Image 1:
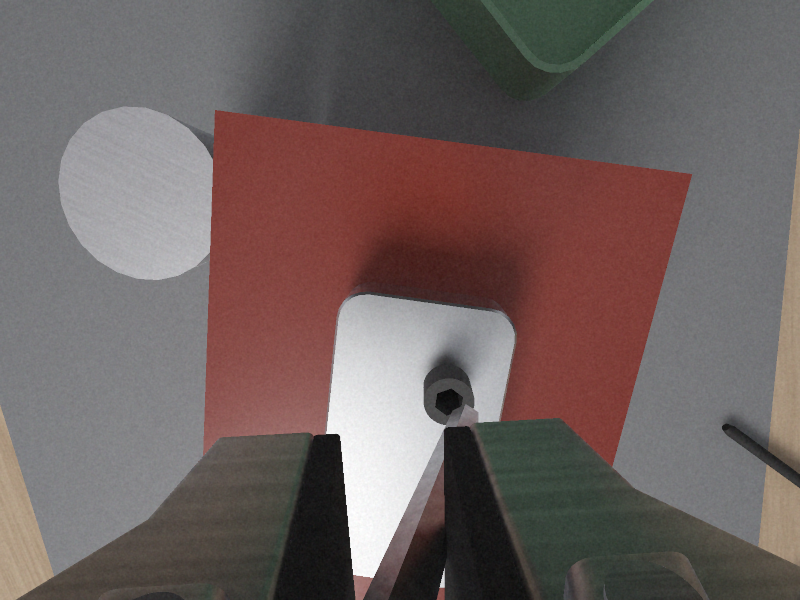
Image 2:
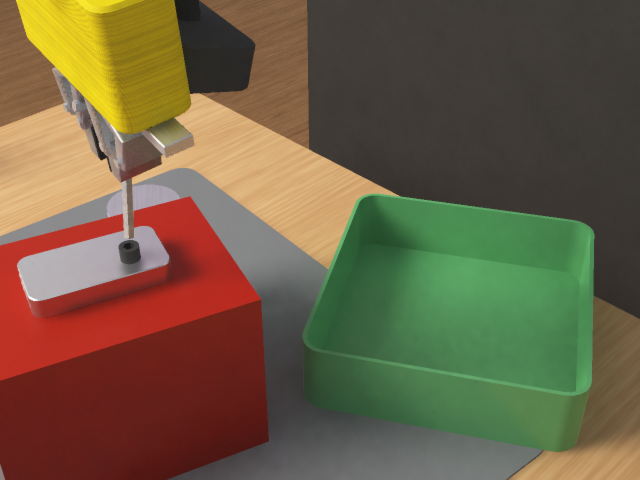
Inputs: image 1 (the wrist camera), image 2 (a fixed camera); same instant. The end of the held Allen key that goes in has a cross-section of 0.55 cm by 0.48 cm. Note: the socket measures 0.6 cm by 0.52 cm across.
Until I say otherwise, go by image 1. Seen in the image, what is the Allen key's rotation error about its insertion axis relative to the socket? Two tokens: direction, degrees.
anticlockwise 10

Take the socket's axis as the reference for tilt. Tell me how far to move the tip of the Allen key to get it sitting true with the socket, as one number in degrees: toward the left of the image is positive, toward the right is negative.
10°

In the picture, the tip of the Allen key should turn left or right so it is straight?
left

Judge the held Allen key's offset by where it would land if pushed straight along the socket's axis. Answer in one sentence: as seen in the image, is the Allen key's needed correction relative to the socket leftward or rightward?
Its needed correction is leftward.

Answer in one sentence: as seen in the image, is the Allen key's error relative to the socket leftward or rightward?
Its error is rightward.

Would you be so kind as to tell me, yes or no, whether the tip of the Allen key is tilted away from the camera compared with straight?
Yes
